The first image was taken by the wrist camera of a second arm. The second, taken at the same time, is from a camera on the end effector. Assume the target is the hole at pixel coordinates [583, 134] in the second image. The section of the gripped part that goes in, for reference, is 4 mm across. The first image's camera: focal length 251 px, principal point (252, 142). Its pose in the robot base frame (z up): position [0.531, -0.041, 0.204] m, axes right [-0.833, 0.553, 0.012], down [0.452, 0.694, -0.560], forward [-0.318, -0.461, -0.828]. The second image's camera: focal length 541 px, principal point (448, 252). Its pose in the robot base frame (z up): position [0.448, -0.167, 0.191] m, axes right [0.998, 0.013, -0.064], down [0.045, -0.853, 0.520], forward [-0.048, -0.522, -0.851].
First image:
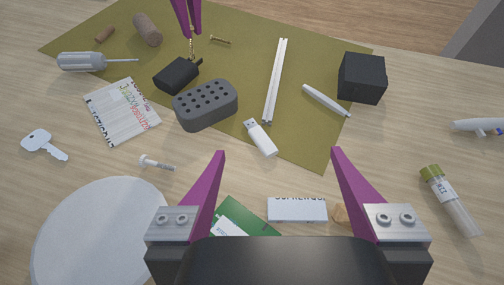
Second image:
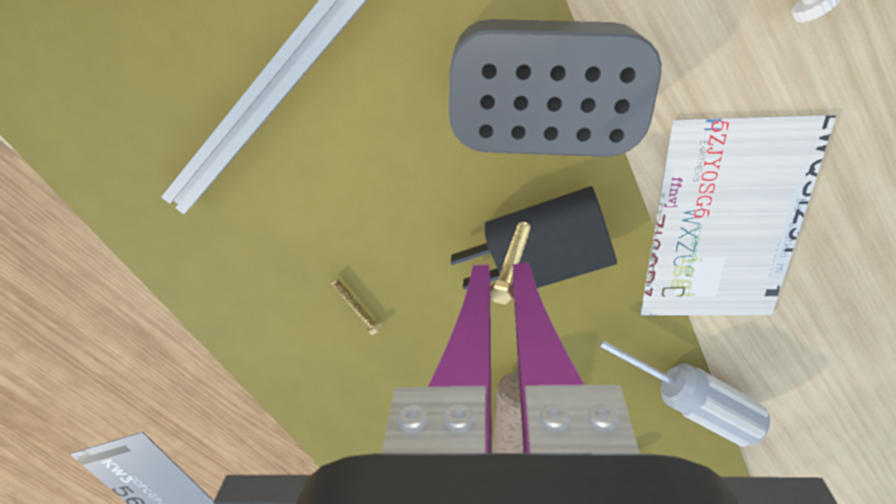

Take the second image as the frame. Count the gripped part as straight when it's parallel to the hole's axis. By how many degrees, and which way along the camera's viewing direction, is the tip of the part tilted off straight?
5° toward the camera

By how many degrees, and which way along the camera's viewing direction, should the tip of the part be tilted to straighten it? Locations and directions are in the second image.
5° away from the camera

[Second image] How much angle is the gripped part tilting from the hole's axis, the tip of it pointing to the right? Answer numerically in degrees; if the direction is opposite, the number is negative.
17

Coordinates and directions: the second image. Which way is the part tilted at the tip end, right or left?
Right

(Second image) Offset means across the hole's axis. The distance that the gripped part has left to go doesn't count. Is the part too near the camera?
No

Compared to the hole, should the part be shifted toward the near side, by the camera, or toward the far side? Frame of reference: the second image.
Toward the near side, 15.9 mm.

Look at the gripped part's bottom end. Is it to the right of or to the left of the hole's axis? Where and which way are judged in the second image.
left

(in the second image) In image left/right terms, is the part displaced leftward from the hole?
Yes
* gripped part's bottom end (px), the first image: (191, 58)
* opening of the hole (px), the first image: (189, 94)
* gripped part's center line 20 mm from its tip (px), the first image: (191, 38)
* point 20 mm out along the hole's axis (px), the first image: (185, 79)
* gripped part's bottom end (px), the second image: (524, 227)
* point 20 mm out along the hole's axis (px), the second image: (594, 158)
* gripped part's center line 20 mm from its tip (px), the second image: (509, 269)
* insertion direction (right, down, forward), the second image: [0.06, -0.52, 0.85]
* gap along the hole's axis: 20.6 mm
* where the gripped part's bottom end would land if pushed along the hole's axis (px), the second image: (520, 198)
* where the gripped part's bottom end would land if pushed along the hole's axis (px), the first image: (195, 74)

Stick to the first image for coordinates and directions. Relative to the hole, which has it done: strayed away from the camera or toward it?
away

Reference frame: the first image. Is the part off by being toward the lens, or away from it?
Away from the lens, 27.4 mm.
